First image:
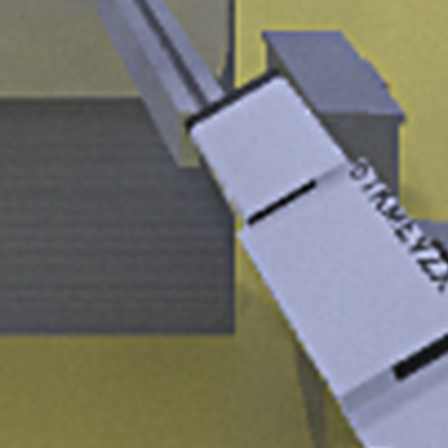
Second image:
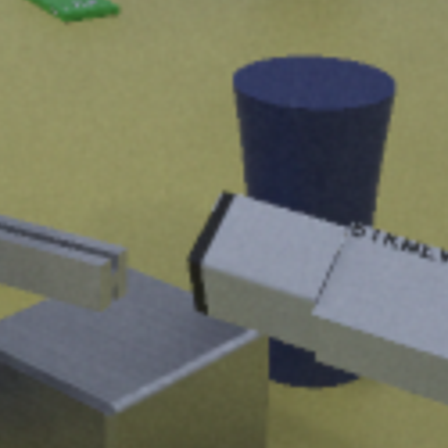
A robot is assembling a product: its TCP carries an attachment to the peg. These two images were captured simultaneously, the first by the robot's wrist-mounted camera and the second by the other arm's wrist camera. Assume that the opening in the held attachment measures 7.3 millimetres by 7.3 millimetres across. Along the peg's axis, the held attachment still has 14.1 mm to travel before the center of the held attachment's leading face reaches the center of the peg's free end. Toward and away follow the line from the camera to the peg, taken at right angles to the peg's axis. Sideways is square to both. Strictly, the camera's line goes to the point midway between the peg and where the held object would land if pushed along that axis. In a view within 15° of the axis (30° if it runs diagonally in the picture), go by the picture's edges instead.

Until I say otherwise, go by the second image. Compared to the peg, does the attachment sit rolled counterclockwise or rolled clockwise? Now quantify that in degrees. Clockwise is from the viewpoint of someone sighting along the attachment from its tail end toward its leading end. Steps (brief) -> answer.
Across its leading end, its midline runs from x=190, y=287 to x=226, y=215
Matched to the peg, that would run from x=190, y=268 to x=226, y=233
So it's rolled about 30° counterclockwise
Answer: 30 degrees counterclockwise

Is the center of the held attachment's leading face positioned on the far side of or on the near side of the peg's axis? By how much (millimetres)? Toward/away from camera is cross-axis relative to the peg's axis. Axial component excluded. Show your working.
The second image: leading end at x=208, y=250, peg at x=114, y=280
The first image: leading end at x=251, y=134, peg at x=207, y=139
Let g be the gap along the axis, d the offset away from the second image's camera, and s the offset downward in the second image
s ≈ -7.0 mm
In the second image it looks 11.2 mm out along the axis: 0.88 g + 0.47 d + 0.01 s = 11.2
In the first image it looks 4.6 mm across the axis (right is positive): 0.52 d - 0.85 s = 4.6
Solving: g = 14.2 mm, d = -2.6 mm
Answer: 2.6 mm to the near side

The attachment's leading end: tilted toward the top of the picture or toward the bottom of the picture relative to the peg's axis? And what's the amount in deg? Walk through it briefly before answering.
Leading end at x=208, y=250
30 mm back along its center line: x=427, y=320
If it were straight, that would be at x=422, y=305
The difference has a component of 13.6 px toward the bottom of the picture
At about 8.16 px/mm, that's 13.6 / 8.16 = 1.7 mm
Its tail end leans asin(1.7 / 30) = 3° that way, so its leading end points toward the top of the picture
Answer: 3 degrees up

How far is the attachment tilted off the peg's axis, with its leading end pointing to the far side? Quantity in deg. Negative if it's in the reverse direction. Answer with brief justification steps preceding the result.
If it were straight, the attachment would be seen about 65° from end-on
It's seen about 73° from end-on
Its tail end leans 73 - 65 = 8° to the far side, so its leading end points to the near side
Answer: -8
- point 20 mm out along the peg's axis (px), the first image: x=258, y=227
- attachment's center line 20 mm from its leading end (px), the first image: x=333, y=251
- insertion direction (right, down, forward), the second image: [-0.84, -0.12, 0.53]
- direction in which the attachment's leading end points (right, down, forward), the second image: [-0.89, -0.21, 0.41]
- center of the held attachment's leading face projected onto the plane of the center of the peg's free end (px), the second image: x=118, y=227
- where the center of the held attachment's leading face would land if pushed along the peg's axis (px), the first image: x=215, y=79
